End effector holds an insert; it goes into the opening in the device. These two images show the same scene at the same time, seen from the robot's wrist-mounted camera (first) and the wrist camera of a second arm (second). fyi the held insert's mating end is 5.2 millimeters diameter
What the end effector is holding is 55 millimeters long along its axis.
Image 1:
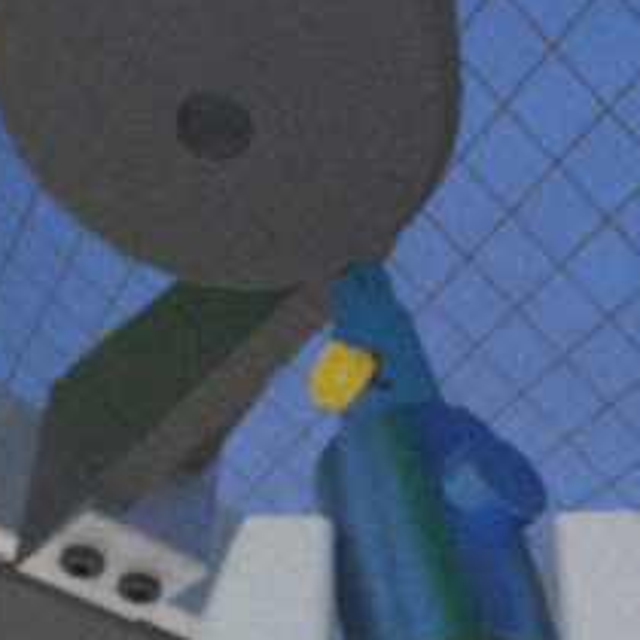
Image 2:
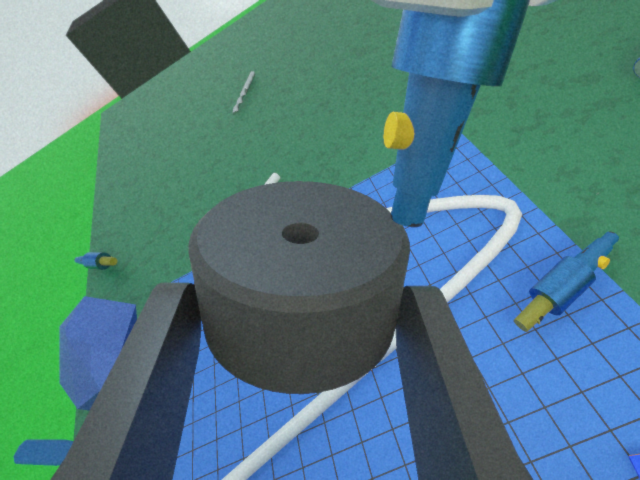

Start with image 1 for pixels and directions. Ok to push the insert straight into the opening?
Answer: No. Swing the insert's rear end 10 degrees left, pivoting on its tip. Move the insert 12.3 mm left and 10.9 mm towards the camera. Then push it straight in.
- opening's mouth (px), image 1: (214, 128)
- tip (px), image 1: (360, 286)
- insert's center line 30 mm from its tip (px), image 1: (430, 566)
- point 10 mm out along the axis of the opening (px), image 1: (205, 212)
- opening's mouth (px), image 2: (300, 232)
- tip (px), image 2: (406, 220)
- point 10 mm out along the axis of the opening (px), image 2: (300, 176)
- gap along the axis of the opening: 3.5 mm
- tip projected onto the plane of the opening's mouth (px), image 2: (403, 238)
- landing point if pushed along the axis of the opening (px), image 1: (360, 258)
